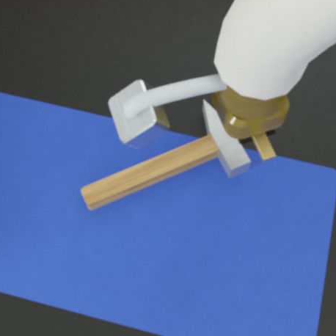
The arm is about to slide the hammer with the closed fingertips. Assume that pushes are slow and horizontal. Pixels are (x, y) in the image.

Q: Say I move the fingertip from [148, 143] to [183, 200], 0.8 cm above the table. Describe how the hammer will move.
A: It slides, and turns counterclockwise by about 45° (seen from above).
